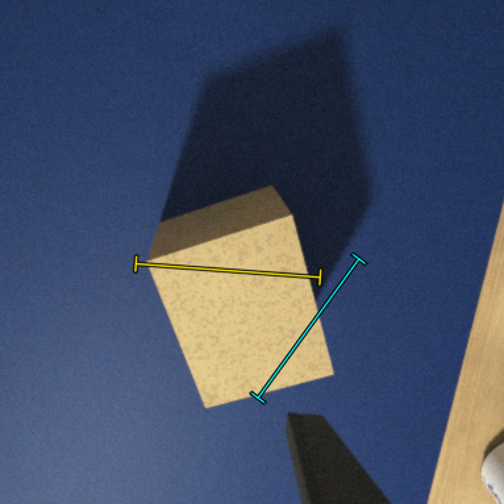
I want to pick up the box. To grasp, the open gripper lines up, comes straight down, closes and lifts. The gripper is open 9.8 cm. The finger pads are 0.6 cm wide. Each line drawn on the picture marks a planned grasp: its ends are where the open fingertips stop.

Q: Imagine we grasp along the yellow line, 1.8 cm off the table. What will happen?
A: It's held firmly, and lifts cleanly.
